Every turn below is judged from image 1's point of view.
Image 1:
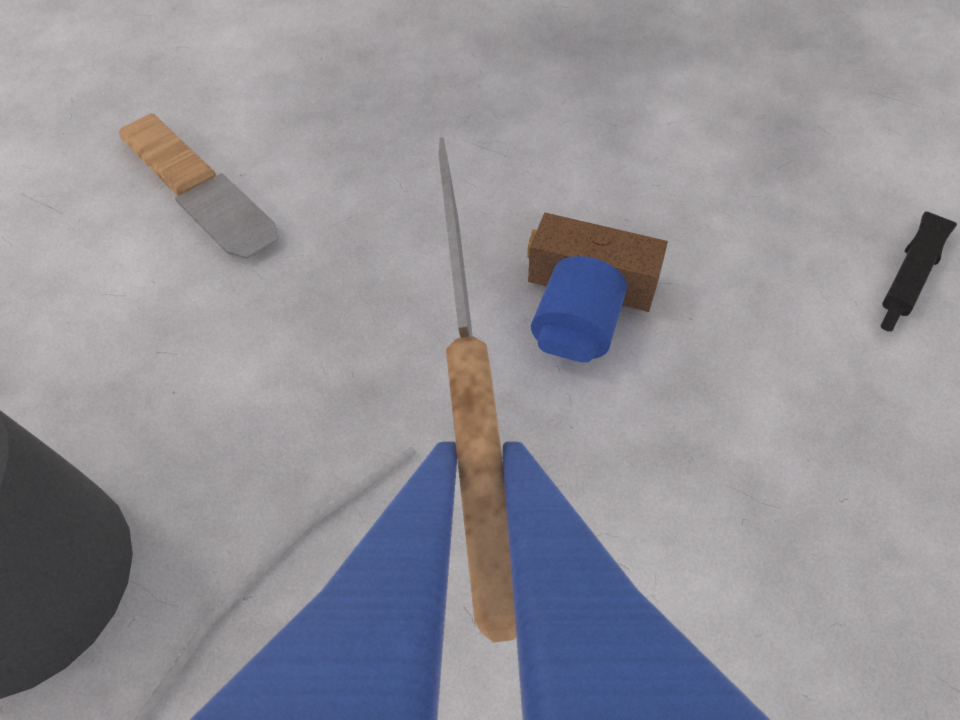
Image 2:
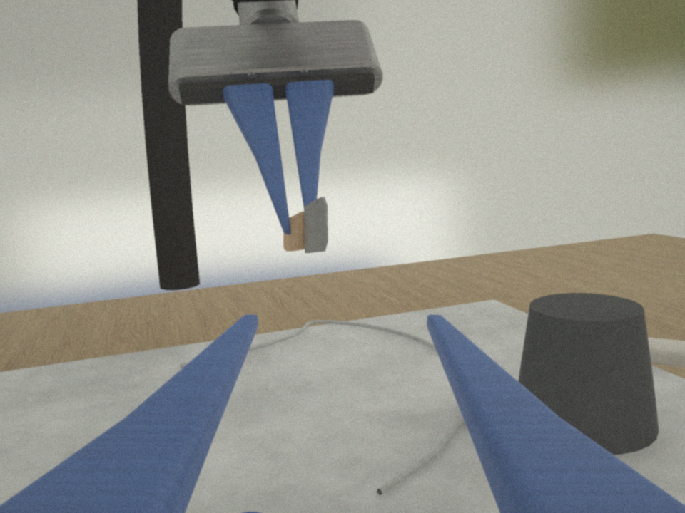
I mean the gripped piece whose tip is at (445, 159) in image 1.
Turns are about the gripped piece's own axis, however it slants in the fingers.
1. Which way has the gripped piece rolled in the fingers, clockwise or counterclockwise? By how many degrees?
Counterclockwise, 5°
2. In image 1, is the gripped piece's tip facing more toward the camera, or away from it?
Away
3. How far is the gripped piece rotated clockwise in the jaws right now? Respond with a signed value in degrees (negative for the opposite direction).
-5
